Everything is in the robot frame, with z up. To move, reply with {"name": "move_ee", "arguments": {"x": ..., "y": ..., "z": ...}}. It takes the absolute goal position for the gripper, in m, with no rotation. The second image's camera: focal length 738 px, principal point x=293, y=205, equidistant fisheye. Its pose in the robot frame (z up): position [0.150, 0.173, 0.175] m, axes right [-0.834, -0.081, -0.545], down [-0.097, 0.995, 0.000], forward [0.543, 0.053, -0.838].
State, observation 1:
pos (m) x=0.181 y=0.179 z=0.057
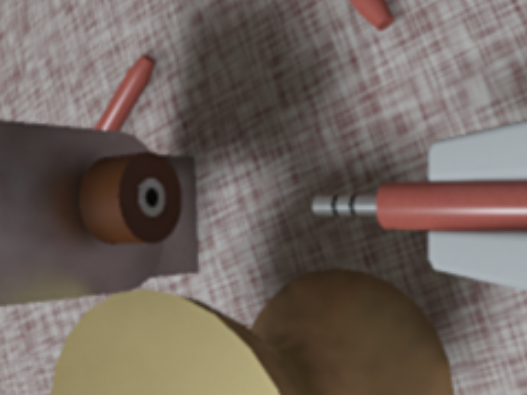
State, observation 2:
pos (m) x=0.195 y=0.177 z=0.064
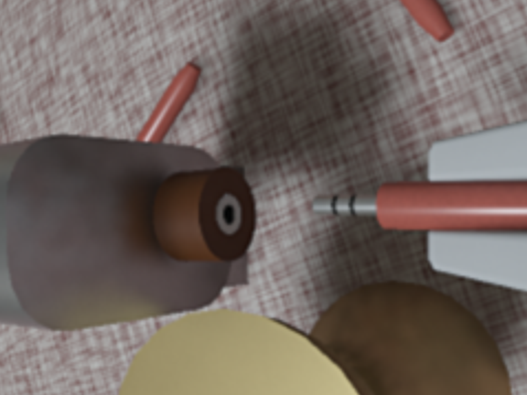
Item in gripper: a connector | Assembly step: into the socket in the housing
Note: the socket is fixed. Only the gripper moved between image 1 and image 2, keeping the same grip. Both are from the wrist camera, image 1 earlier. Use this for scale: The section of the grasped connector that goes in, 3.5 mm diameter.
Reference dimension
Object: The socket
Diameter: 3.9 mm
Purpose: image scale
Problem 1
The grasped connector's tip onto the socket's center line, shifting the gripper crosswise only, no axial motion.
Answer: {"name": "move_ee", "arguments": {"x": 0.195, "y": 0.178, "z": 0.068}}
